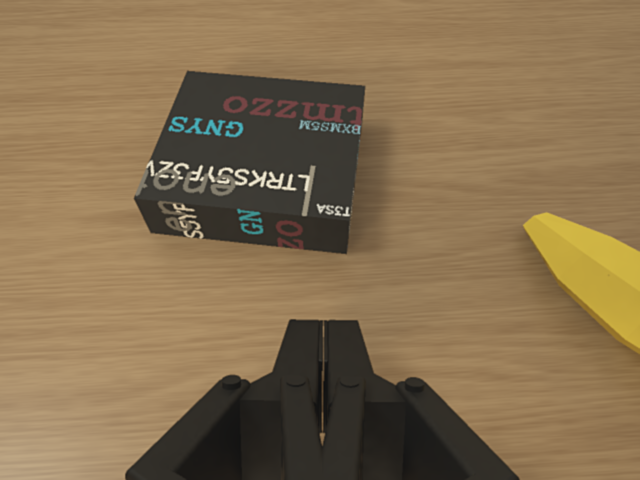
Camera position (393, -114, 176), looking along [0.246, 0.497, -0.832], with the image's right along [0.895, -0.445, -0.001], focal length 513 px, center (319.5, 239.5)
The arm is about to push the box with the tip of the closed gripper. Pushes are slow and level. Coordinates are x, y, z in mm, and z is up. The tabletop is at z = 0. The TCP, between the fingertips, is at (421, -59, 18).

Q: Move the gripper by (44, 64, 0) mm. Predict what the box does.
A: It slides, and turns counterclockwise by about 25° (seen from above).
